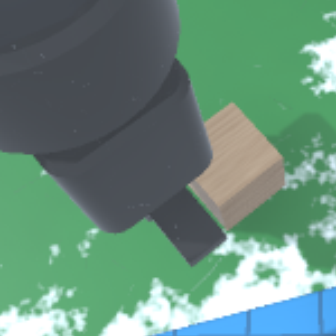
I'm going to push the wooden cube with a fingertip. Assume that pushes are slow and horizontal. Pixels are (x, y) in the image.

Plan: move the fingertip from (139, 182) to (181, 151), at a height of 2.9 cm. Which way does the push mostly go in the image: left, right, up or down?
right

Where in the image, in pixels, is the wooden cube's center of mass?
(229, 167)

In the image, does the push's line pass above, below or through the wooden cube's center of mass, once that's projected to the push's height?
Above it

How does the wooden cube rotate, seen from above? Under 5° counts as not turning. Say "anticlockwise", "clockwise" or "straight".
clockwise
